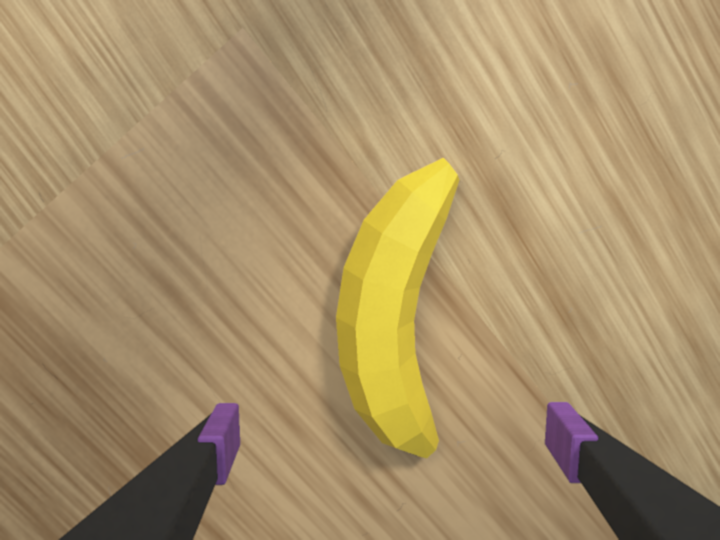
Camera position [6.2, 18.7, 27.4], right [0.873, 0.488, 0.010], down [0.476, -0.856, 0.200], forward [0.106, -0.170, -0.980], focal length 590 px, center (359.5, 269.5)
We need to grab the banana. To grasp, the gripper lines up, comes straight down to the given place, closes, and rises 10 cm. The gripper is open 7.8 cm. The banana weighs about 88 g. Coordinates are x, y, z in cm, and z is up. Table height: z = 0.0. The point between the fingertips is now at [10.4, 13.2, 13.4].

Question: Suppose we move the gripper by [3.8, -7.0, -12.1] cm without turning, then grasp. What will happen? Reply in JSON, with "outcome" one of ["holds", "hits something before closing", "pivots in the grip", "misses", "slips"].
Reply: {"outcome": "slips"}

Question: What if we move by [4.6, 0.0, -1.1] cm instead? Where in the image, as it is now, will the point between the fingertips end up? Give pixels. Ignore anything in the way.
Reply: [532, 479]

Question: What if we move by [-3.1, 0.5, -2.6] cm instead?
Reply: [305, 322]

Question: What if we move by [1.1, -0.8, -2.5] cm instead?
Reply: [406, 424]

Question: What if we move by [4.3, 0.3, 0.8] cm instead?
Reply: [549, 506]
